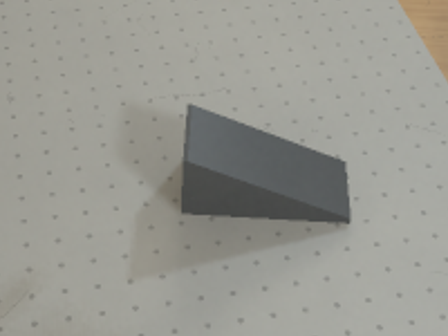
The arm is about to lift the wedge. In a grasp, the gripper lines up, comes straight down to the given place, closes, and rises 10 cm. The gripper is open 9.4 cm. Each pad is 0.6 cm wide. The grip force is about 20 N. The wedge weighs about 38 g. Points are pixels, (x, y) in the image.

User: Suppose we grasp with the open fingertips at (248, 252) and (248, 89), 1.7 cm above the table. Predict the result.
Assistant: It's held firmly, and lifts cleanly.
